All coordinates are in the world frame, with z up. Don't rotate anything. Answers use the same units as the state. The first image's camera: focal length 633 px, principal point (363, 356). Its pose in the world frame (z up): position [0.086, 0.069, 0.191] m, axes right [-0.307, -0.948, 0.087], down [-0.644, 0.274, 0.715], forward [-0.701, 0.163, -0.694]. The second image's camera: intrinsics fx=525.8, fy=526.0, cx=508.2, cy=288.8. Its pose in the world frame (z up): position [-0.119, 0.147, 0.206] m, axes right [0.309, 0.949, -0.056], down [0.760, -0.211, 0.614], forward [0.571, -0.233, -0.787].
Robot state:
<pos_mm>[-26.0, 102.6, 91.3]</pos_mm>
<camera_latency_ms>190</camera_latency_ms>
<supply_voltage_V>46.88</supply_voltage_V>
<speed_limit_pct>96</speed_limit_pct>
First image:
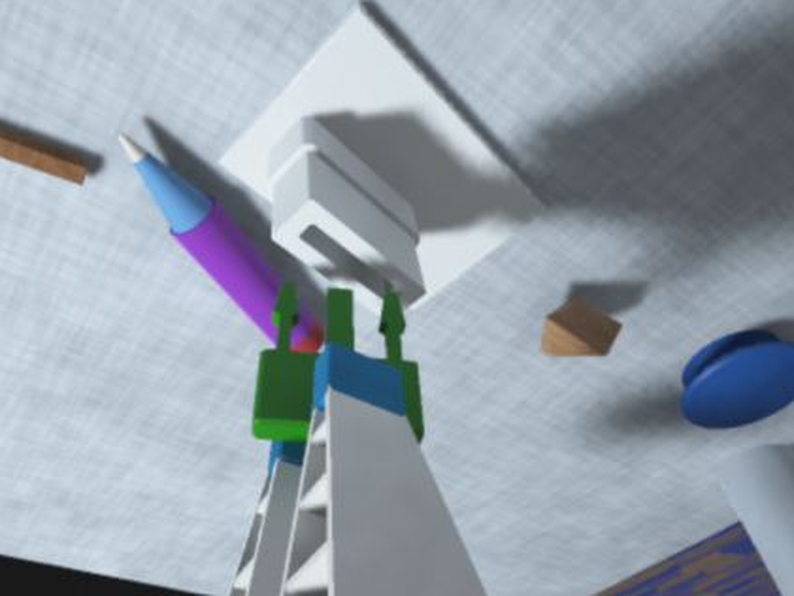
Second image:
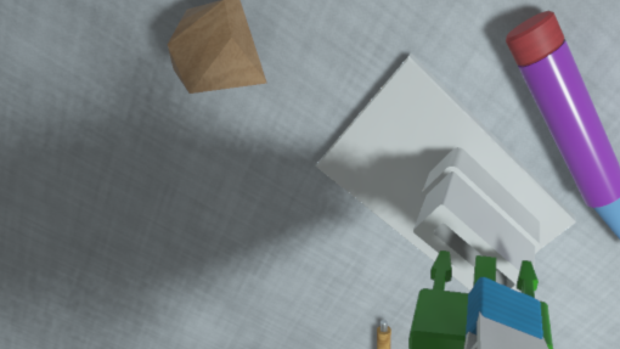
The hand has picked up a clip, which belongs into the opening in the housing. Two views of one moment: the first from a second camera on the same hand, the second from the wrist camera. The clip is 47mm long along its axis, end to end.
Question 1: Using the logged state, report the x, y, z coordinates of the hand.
[-26.0, 102.6, 91.3]
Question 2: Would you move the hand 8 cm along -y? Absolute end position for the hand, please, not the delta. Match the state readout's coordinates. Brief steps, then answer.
Now at [-26.0, 102.6, 91.3]
Move by [0.0, -80.0, 0.0]
x: -26.0 + 0.0 = -26.0
y: 102.6 - 80.0 = 22.6
z: 91.3 + 0.0 = 91.3
So: [-26.0, 22.6, 91.3]
